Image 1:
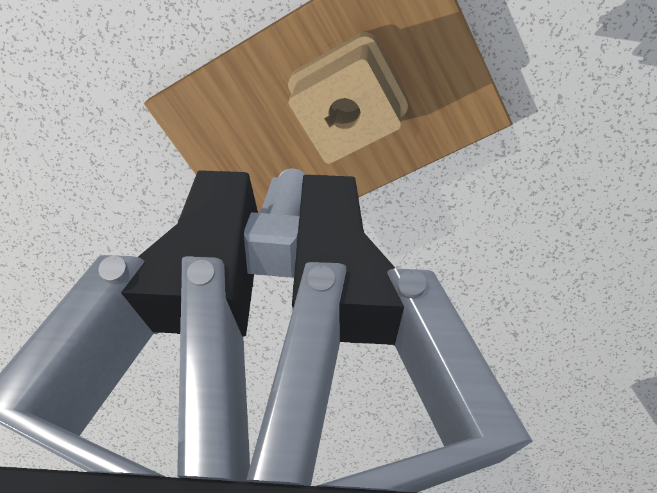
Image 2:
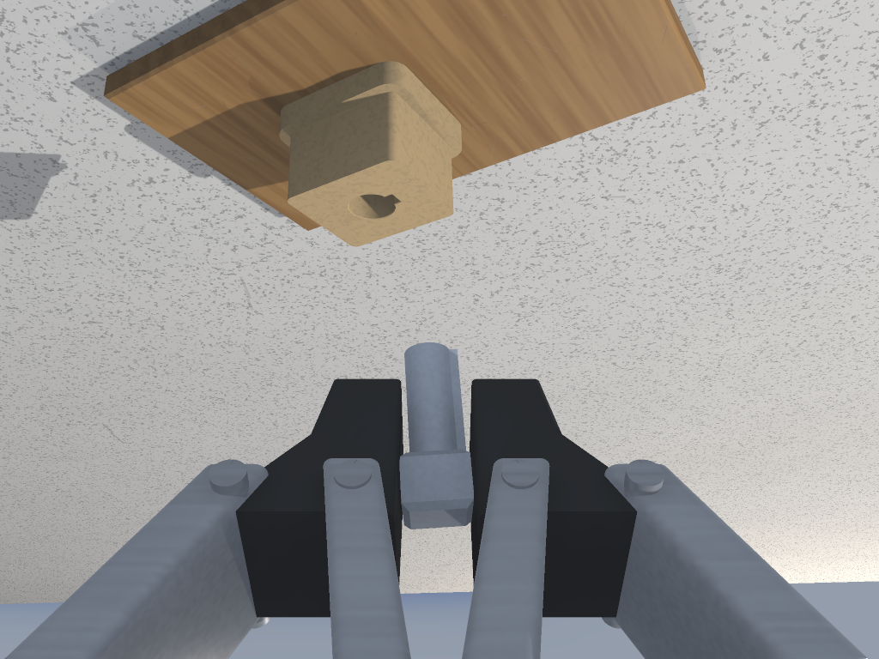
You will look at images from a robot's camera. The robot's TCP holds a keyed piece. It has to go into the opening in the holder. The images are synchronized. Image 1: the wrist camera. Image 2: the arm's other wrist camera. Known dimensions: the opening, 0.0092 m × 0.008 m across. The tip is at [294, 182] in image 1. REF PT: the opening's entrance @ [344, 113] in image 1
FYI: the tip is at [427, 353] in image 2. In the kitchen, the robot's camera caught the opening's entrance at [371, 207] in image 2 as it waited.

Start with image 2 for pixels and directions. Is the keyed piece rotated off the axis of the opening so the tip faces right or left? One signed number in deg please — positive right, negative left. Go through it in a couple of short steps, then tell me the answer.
Tip at [427, 353]
20 mm back along its center line: [435, 475]
If it were straight, that would be at [430, 481]
The difference has a component of 4.9 px right
At about 6.92 px/mm, that's 4.9 / 6.92 = 0.7 mm
Its rear end leans asin(0.7 / 20) = 2° that way, so its tip points left
Answer: -2

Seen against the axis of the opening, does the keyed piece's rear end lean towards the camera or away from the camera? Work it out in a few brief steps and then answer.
Tip at [427, 353]
20 mm back along its center line: [435, 475]
If it were straight, that would be at [430, 481]
The difference has a component of 4.0 px towards the camera
At about 1.65 px/mm, that's 4.0 / 1.65 = 2.4 mm
Its rear end leans asin(2.4 / 20) = 7° that way, so its tip points away from the camera
Answer: towards

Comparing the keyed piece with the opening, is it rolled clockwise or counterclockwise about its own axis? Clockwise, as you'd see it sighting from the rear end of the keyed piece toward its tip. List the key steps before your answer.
Across its tip, its midline runs from [400, 355] to [453, 351]
Matched to the opening, that would run from [405, 361] to [449, 345]
So it's rolled about 31° clockwise
Answer: clockwise

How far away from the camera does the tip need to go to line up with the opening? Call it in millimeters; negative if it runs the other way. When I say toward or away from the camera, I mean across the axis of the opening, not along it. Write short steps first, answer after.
Image 2: tip at [427, 353], opening at [371, 207]
Image 1: tip at [294, 182], opening at [344, 113]
Let g be the gap along the axis, d the offset away from image 2's camera, and s the offset to the right in image 2
s ≈ 8.8 mm
In image 2 it looks 22.3 mm out along the axis: 0.85 g + 0.52 d - 0.02 s = 22.3
In image 1 it looks 16.3 mm out along the axis: 0.35 g - 0.93 d + 0.1 s = 16.3
Solving: g = 29.7 mm, d = -5.4 mm
Answer: 5.4

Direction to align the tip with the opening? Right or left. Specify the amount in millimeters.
left, 8.8 mm

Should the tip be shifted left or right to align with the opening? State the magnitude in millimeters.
left, 8.8 mm
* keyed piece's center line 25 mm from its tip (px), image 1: [271, 255]
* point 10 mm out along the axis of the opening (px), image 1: [342, 128]
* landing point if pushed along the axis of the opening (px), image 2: [423, 190]
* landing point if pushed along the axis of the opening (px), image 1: [309, 131]
